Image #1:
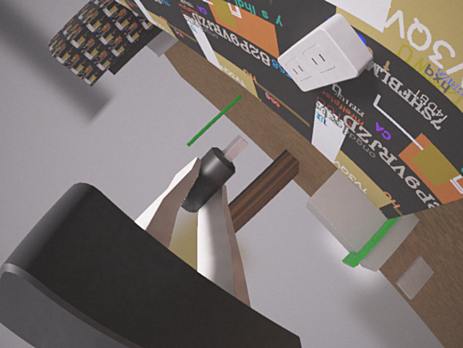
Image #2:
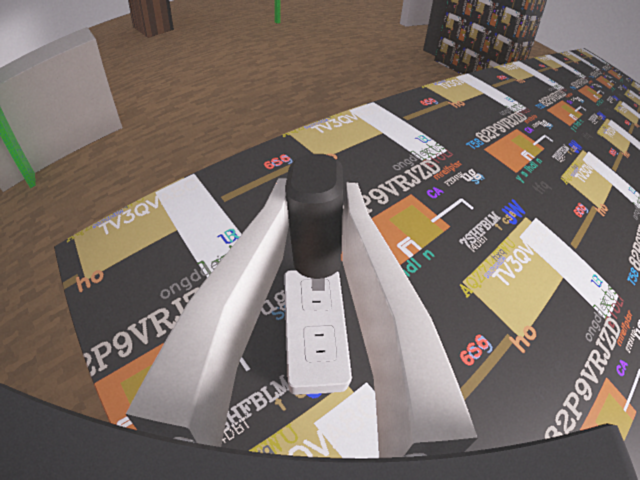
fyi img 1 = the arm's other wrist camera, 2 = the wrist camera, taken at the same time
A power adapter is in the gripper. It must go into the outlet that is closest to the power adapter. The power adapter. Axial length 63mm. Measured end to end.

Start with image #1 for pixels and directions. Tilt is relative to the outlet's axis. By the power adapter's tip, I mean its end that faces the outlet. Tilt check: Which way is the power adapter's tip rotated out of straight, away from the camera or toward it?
The tip is rotated 8° toward the camera.

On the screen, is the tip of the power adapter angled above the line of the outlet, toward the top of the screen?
Yes

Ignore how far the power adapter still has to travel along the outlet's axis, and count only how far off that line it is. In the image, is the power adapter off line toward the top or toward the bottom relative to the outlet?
Toward the bottom

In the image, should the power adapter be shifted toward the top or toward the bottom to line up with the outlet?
Toward the top
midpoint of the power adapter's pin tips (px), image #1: x=243, y=138
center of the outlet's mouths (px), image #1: x=318, y=59
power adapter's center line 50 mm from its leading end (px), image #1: x=195, y=188
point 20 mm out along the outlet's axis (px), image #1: x=301, y=74
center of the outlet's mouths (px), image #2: x=320, y=343
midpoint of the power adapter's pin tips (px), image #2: x=319, y=280
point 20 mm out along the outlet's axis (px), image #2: x=321, y=332
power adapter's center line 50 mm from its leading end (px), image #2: x=315, y=199
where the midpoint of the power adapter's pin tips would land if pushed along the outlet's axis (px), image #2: x=312, y=344
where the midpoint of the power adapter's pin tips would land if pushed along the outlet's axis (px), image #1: x=322, y=64
